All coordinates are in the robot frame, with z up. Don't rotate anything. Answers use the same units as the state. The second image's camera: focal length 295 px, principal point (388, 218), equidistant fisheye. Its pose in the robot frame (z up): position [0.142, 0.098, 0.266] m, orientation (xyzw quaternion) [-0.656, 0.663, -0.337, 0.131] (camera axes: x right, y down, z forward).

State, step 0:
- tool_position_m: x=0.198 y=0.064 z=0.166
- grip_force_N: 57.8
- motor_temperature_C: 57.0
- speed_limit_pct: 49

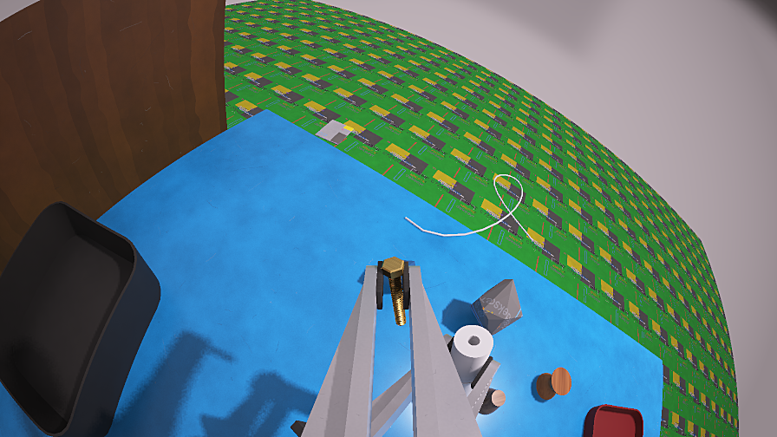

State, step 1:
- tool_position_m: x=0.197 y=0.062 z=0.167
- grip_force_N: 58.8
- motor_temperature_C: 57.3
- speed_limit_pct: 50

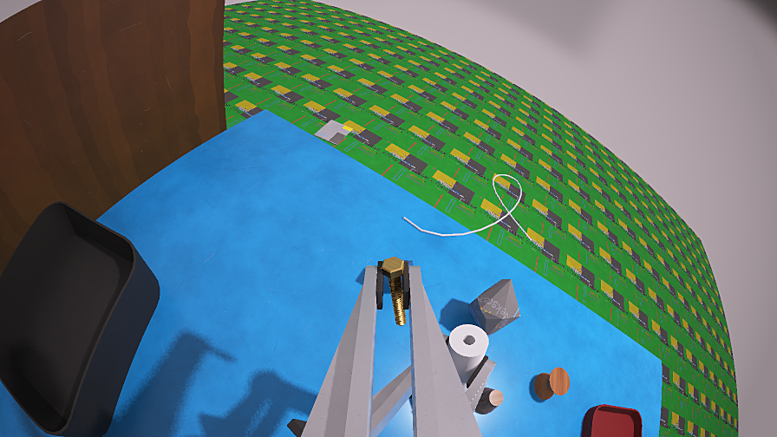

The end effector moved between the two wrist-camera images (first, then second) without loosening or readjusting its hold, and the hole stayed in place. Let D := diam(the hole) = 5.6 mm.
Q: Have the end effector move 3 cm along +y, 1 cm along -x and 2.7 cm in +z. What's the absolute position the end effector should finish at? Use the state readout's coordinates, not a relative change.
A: x=0.187 y=0.092 z=0.194
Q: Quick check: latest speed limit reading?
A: 50%
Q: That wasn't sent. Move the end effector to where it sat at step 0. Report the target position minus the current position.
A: x=0.001 y=0.002 z=-0.001
